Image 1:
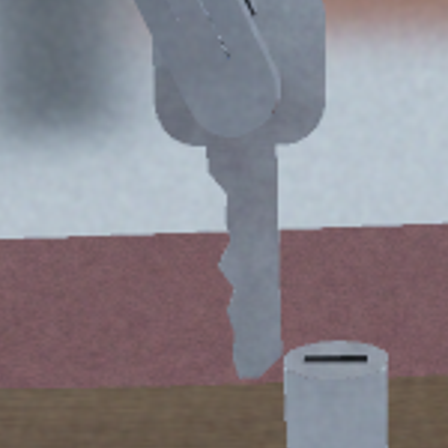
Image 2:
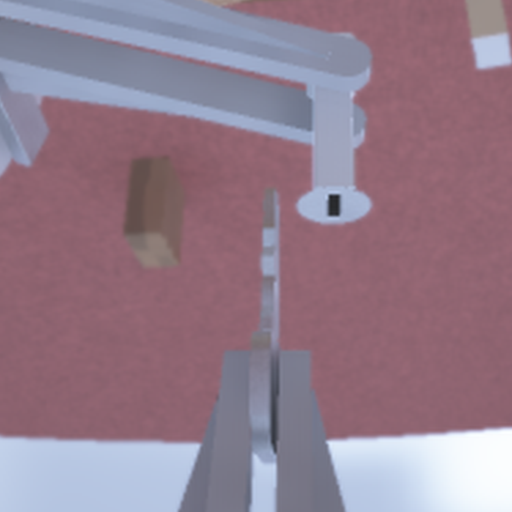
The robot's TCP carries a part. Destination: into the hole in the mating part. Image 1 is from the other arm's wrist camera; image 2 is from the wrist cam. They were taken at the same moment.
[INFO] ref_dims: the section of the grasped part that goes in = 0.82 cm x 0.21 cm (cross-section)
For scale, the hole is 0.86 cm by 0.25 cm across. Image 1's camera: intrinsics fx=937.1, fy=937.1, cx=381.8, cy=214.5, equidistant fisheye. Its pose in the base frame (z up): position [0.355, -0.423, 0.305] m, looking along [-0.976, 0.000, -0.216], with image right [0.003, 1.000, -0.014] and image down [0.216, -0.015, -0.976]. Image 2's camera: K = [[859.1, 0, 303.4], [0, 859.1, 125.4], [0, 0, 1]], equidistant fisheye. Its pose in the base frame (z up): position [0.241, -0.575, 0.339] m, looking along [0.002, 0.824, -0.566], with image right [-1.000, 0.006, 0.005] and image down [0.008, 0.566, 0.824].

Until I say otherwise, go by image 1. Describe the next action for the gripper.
Twist the part 5° clockwise, as seen from its tail end. Move the part 1.13 cm right and 1.06 cm farther from the camera. Then push it straight in.
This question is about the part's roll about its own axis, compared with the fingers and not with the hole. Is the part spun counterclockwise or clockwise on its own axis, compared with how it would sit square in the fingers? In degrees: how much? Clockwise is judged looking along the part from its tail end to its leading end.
5° counterclockwise
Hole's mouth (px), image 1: [335, 359]
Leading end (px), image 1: [249, 375]
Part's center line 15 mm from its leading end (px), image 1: [244, 258]
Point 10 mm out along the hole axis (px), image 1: [333, 289]
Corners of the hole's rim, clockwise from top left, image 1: [304, 356], [367, 355], [367, 362], [303, 363]
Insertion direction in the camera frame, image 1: [0.01, 0.98, 0.22]
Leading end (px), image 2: [271, 191]
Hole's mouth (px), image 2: [334, 205]
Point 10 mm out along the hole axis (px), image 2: [335, 252]
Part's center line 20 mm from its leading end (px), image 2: [269, 293]
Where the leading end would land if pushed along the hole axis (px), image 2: [271, 179]
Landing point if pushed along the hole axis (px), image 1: [250, 394]
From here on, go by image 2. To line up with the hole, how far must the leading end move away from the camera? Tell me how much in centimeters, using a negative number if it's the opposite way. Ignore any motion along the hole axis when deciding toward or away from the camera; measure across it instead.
1.01
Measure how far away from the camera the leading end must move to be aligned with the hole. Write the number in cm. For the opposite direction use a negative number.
1.01
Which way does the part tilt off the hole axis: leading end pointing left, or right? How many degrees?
0°
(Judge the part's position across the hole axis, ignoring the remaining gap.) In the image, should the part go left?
No
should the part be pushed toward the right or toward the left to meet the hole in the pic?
toward the right
